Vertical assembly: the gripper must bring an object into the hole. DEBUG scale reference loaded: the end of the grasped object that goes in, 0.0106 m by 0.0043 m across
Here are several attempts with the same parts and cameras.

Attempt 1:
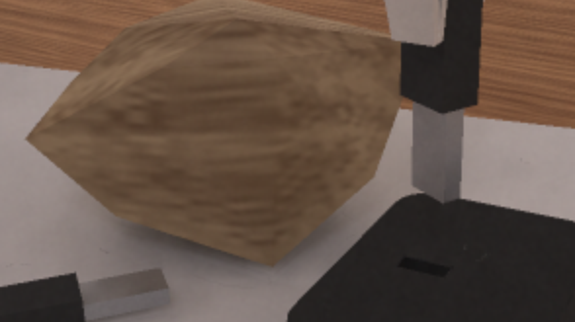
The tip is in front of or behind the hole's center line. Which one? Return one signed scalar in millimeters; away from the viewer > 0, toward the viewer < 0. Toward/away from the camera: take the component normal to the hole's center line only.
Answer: -0.5
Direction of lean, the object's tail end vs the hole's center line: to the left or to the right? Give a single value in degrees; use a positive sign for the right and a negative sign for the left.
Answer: 0
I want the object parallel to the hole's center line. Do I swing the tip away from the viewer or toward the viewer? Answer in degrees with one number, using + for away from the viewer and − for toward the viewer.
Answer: 1
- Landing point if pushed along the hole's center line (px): [433, 267]
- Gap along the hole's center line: 17.9 mm

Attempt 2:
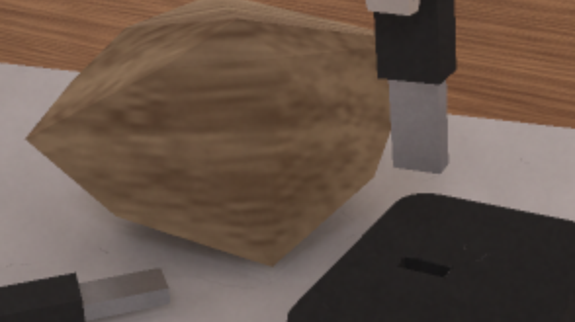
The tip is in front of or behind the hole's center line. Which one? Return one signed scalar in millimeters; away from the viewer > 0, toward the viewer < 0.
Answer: 1.0
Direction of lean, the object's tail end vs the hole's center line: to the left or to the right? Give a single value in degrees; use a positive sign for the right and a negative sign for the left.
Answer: -3
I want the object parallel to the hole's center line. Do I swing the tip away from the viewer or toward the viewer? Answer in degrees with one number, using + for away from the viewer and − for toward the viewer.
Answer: 0
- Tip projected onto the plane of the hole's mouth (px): [419, 263]
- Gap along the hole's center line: 22.9 mm

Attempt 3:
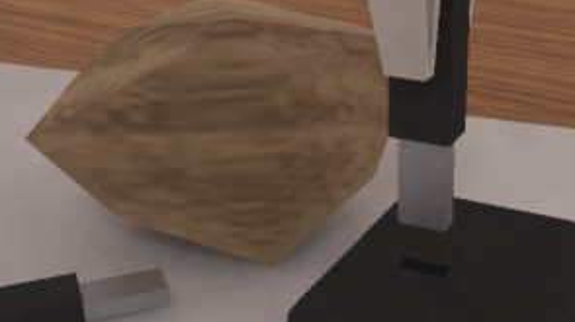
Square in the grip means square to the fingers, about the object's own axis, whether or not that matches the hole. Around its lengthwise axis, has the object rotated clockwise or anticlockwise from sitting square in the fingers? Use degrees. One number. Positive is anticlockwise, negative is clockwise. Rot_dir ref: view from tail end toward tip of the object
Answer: 0
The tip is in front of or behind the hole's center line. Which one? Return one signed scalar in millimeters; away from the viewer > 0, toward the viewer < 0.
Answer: 0.0
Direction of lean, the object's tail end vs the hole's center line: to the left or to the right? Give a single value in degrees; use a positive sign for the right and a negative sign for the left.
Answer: 0
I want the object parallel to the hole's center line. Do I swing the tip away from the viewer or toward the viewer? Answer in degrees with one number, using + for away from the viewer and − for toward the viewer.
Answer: 0
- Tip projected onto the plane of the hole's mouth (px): [424, 266]
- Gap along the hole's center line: 10.4 mm

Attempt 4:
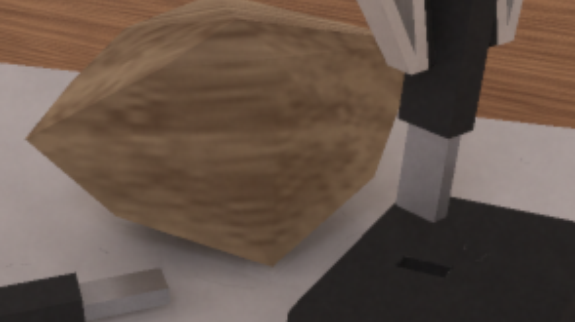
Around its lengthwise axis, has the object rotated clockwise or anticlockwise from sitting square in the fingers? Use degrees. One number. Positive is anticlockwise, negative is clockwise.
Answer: 18
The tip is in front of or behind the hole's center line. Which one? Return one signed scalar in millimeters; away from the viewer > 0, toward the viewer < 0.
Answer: 6.8
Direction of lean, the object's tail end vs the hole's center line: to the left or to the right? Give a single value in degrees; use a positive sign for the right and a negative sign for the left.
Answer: 8
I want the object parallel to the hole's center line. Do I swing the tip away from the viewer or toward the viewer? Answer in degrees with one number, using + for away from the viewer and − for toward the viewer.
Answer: 2
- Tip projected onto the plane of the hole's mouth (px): [419, 250]
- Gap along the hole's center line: 9.6 mm

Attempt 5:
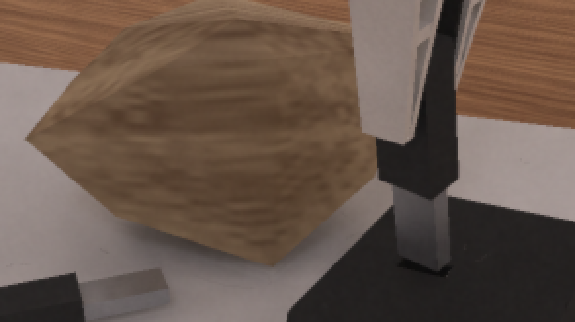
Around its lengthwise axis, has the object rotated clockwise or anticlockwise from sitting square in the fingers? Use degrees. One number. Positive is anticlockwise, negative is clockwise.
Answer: -15
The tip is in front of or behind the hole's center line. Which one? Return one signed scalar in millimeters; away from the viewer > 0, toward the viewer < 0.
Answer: -1.4
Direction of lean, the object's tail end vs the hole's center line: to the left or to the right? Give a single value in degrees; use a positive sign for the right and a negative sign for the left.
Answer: -4
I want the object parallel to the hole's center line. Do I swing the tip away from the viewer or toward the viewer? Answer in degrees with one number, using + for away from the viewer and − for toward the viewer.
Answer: -9
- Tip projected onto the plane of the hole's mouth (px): [423, 269]
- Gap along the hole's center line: 2.8 mm

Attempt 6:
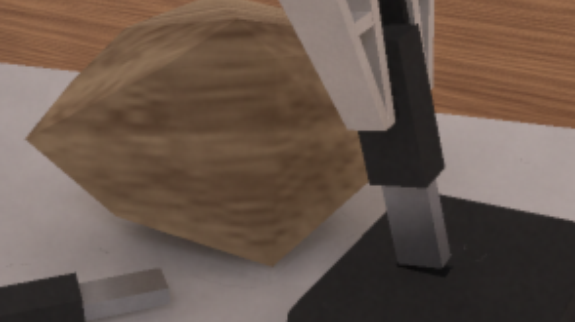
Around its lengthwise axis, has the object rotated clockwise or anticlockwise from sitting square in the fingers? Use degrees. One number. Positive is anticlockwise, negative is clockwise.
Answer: 0
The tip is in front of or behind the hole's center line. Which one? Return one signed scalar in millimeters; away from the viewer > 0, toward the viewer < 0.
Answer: 0.1
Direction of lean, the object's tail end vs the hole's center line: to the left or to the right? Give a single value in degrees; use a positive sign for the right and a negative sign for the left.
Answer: -11
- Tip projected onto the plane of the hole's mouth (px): [424, 265]
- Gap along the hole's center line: 1.2 mm

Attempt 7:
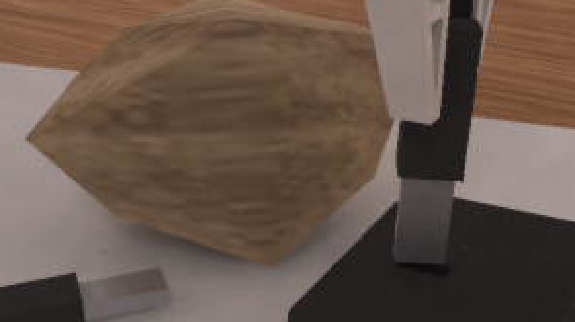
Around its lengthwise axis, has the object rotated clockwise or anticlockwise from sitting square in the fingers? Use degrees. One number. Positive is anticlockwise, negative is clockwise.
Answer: 27
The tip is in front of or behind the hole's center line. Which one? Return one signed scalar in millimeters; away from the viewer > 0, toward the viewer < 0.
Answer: -1.1
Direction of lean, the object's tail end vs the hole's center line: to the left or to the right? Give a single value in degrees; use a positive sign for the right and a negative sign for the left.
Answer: 5
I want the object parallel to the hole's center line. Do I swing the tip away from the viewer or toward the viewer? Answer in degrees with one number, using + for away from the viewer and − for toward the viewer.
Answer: 2
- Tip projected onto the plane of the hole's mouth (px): [418, 268]
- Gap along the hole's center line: 2.5 mm

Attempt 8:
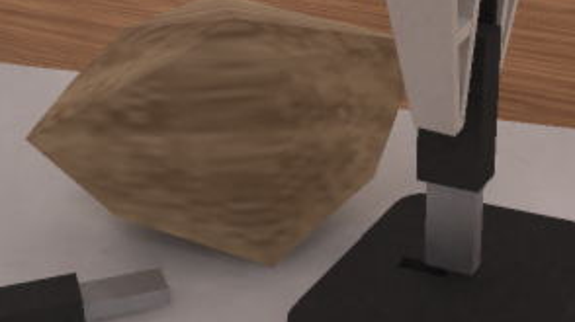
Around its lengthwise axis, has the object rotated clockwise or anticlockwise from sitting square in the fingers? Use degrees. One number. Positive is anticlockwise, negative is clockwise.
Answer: 0
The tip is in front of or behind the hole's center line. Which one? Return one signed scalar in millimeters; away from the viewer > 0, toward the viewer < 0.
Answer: -3.5
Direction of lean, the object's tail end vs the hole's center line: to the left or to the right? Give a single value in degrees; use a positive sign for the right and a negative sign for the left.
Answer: 0
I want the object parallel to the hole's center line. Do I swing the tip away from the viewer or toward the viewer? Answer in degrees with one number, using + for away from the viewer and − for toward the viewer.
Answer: 0
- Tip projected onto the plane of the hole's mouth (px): [451, 275]
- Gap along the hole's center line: 2.5 mm
